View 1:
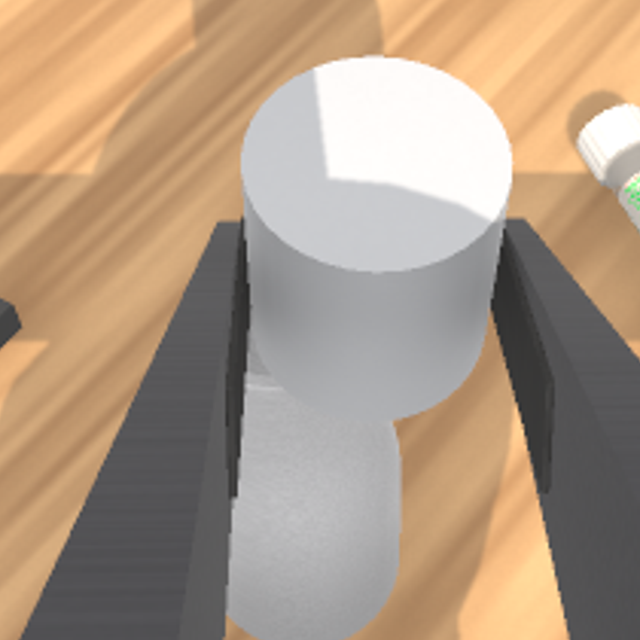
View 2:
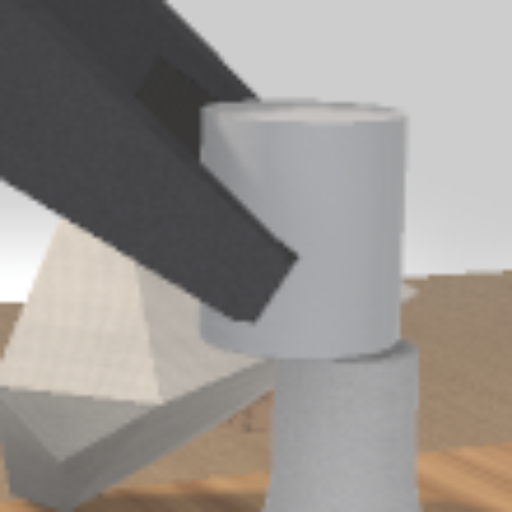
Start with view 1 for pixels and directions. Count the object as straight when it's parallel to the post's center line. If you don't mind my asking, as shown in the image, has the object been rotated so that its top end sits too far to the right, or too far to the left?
Its top end sits 2.1° too far to the right.

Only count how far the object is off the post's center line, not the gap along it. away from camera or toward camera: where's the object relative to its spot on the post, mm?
toward camera, 3.0 mm

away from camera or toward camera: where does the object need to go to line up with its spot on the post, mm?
away from camera, 3.0 mm

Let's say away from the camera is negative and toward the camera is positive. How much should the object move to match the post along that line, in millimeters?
-3.0 mm

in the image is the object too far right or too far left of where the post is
too far right

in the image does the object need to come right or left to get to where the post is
left

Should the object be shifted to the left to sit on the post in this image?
Yes
